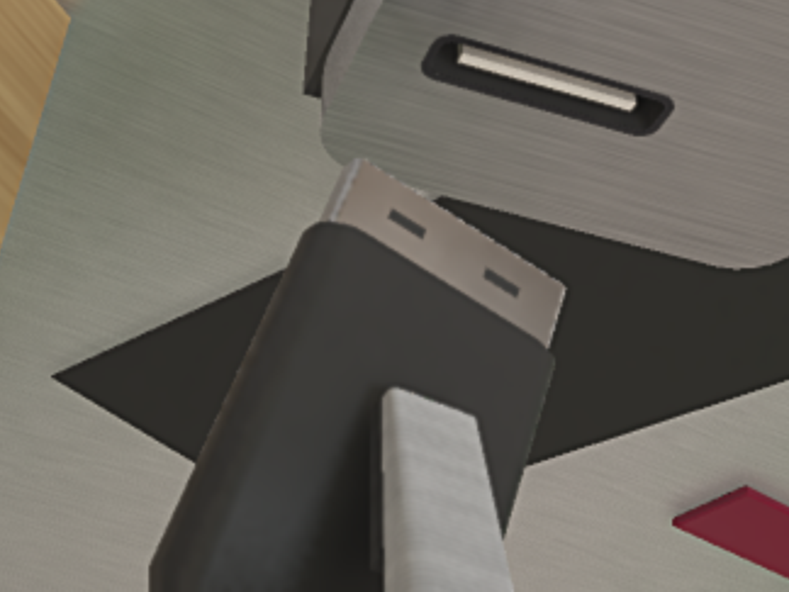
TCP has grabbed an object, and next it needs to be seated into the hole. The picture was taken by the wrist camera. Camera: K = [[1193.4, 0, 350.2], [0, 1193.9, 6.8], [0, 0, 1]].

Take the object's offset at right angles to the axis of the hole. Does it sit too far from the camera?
Yes.

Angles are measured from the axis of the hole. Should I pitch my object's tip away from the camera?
Yes.

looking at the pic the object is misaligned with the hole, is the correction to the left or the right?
to the right

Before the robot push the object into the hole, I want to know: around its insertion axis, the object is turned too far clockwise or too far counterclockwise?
Too far clockwise

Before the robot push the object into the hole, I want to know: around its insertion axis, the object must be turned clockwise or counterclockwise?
Counterclockwise

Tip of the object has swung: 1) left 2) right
2
